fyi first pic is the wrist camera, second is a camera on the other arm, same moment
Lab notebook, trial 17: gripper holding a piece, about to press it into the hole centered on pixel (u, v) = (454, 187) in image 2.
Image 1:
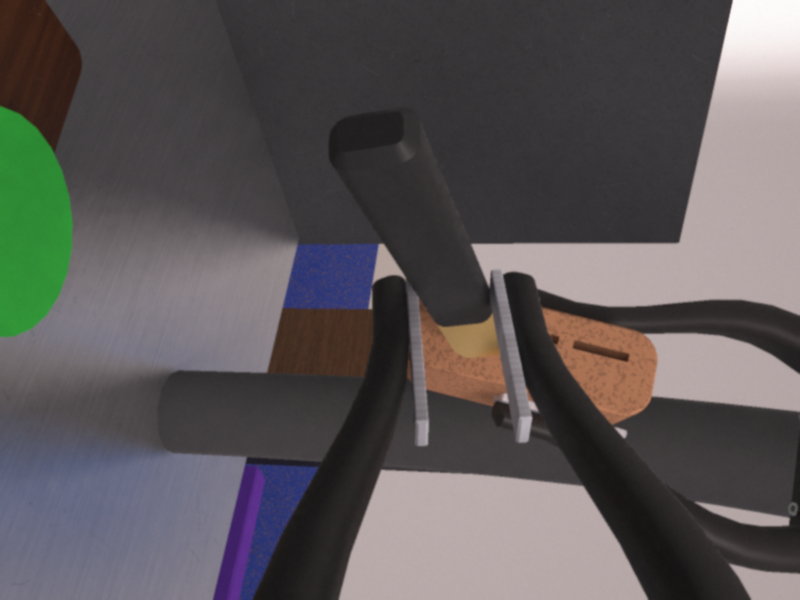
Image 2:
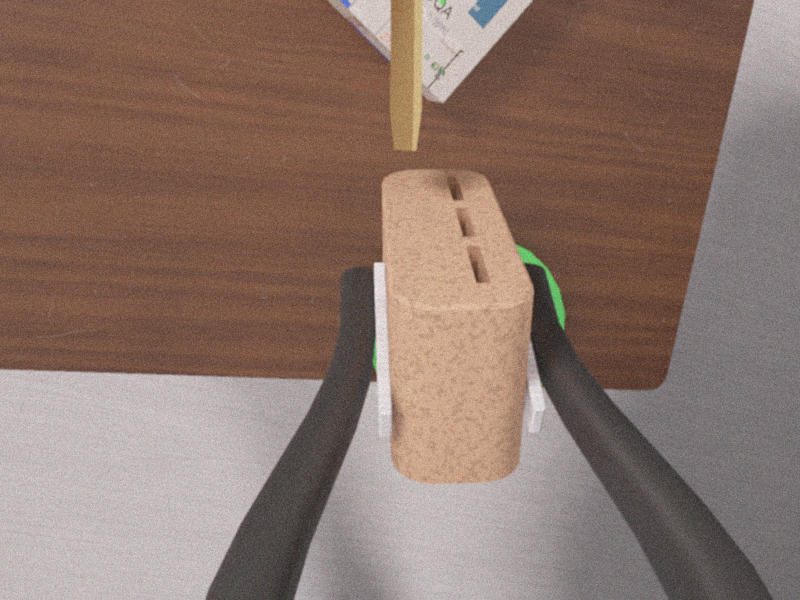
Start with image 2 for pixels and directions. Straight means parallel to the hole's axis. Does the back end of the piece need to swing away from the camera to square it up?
No

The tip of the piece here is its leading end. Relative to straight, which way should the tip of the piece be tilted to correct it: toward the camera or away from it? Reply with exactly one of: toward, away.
away

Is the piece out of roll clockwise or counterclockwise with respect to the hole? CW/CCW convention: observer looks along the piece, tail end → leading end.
counterclockwise
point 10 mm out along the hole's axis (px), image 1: (465, 307)

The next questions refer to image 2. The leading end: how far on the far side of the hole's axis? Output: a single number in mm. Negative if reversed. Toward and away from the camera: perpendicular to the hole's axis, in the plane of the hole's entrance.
-9.7
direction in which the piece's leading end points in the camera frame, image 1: [0.25, 0.35, 0.90]

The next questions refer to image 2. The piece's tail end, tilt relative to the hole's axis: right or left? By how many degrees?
0°

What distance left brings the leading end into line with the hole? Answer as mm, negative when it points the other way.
-11.1

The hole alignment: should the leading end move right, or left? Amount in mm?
11.1 mm right
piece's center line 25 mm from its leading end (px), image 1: (472, 325)
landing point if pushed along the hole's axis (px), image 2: (404, 202)
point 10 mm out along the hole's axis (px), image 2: (455, 145)
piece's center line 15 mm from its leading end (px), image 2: (405, 77)
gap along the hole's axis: 11.8 mm
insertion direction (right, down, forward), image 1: [-0.02, 0.27, 0.96]
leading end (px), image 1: (487, 354)
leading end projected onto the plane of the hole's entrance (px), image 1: (482, 363)
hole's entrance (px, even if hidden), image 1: (462, 316)
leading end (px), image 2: (404, 150)

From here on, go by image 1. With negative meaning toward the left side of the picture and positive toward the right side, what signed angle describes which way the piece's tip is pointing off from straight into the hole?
+15°

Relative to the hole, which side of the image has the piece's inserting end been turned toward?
Right

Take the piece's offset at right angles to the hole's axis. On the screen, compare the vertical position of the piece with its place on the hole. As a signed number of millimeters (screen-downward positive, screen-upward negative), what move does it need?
-13.7 mm
